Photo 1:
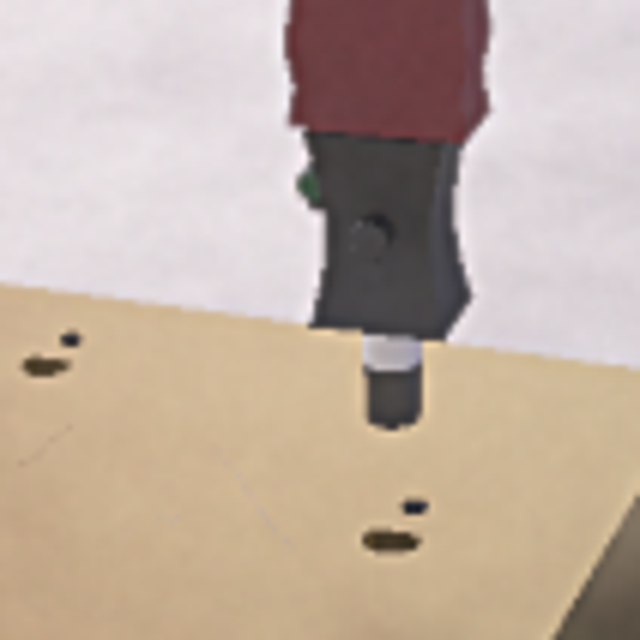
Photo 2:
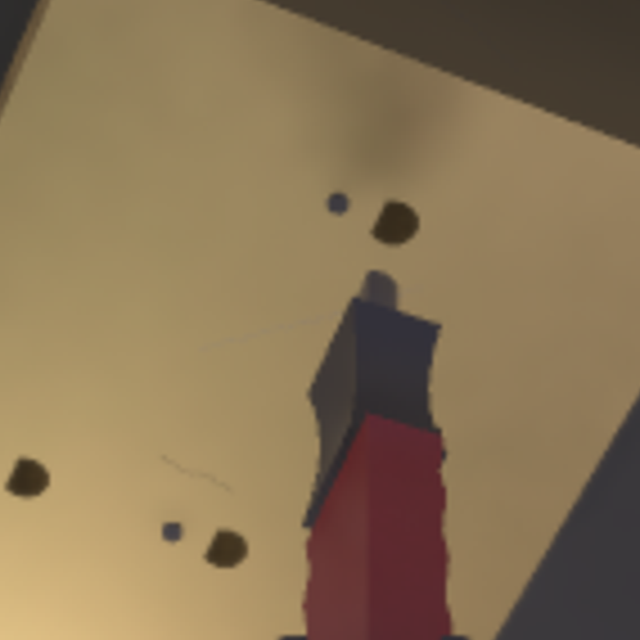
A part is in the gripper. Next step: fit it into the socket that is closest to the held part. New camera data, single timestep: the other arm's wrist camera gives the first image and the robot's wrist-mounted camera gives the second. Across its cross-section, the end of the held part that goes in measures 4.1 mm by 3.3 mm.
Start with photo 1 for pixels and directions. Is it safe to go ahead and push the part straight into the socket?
Not yet. Twist the part 2° clockwise, as seen from its rear end. Shift the part 1.4 mm closer to the camera. Then guide it straight in.
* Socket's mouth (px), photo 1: (391, 539)
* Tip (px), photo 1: (393, 416)
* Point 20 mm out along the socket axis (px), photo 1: (390, 291)
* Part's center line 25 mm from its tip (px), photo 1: (388, 82)
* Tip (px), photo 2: (373, 290)
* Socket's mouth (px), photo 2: (392, 223)
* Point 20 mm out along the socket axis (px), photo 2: (387, 378)
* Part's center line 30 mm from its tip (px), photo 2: (373, 571)
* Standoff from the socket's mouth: 9.6 mm
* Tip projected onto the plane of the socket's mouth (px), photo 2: (377, 220)
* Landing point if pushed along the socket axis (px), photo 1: (393, 531)
